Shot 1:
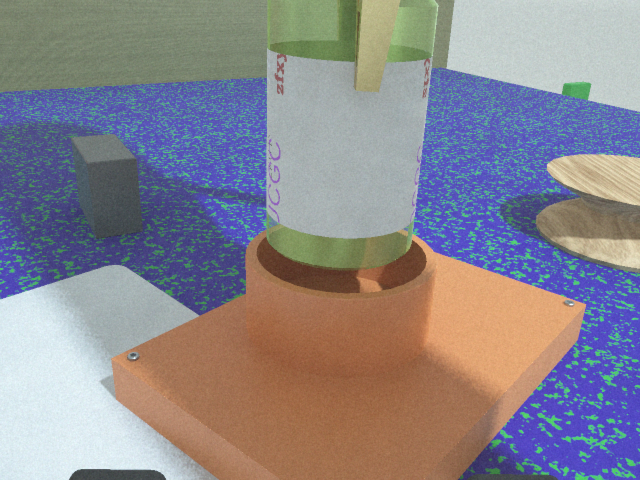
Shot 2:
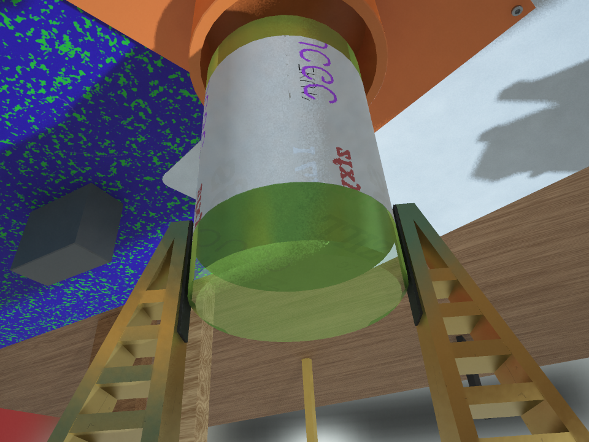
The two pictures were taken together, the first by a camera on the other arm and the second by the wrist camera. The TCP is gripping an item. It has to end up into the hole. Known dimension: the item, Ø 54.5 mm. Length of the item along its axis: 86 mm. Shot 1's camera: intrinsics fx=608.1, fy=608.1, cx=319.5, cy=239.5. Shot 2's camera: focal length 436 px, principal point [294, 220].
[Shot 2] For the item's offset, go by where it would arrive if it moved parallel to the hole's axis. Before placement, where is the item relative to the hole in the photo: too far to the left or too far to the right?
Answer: It's too far to the left.

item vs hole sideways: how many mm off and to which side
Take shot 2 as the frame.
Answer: 2.2 mm, left

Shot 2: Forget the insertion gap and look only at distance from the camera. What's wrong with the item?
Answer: Too far from the camera.

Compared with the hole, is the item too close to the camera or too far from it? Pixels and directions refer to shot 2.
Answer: Too far
